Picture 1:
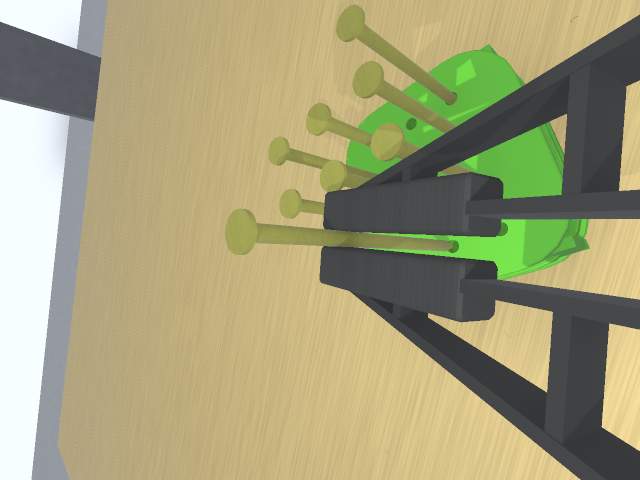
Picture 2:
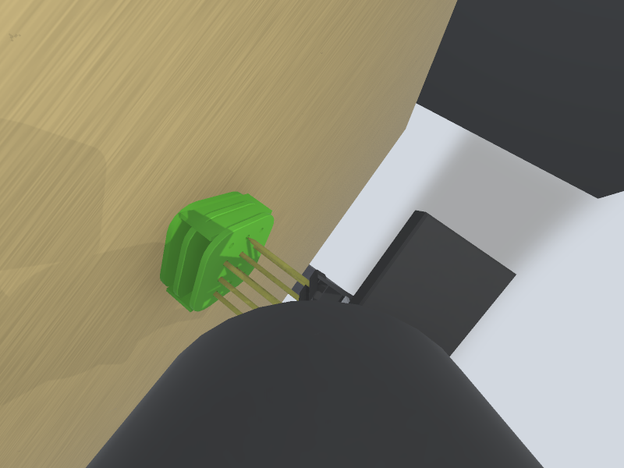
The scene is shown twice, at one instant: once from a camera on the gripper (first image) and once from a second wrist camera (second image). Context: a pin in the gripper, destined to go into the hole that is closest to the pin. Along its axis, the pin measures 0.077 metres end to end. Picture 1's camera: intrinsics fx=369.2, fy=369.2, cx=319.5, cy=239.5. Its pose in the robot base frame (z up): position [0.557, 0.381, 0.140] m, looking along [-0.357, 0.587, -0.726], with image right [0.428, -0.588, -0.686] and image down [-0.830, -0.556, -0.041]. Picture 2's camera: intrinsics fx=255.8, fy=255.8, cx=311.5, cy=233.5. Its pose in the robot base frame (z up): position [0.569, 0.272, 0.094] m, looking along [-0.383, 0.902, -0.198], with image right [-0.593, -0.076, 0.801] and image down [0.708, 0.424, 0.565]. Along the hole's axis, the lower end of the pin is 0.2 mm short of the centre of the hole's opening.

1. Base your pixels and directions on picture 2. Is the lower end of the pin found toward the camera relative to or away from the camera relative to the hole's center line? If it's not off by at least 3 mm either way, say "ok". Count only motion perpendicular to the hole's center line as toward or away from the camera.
ok
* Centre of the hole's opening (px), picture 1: (452, 246)
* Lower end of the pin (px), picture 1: (452, 246)
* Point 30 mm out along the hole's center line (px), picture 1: (400, 242)
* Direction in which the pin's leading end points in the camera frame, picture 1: [0.69, 0.04, 0.73]
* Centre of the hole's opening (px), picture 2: (247, 237)
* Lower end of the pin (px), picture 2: (247, 237)
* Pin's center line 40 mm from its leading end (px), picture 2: (297, 275)
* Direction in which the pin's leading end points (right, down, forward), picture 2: [-0.80, -0.56, 0.20]
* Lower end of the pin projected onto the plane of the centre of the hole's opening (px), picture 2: (247, 237)
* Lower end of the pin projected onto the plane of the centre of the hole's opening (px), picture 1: (452, 246)
